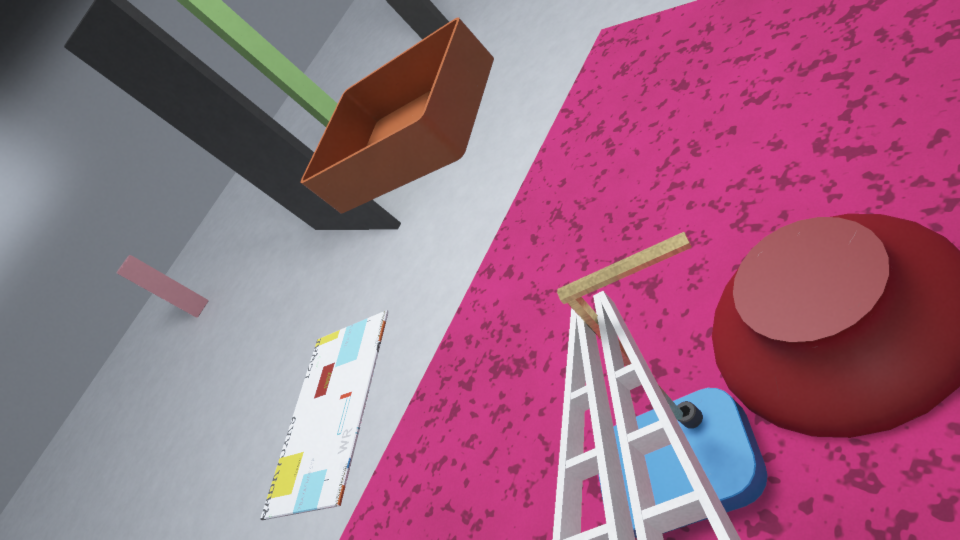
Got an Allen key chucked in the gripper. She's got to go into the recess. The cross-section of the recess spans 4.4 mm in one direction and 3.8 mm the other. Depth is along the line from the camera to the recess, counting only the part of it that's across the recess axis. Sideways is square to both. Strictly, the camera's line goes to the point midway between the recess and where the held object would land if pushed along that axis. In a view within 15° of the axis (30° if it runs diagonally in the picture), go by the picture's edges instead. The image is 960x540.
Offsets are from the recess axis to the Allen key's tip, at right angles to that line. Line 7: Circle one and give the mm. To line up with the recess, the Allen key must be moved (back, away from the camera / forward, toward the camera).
Back, away from the camera, 4 mm
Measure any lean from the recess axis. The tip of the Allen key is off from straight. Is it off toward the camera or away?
away
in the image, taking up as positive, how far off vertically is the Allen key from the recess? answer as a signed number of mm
-2 mm
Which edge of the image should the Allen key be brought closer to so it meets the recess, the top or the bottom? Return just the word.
top
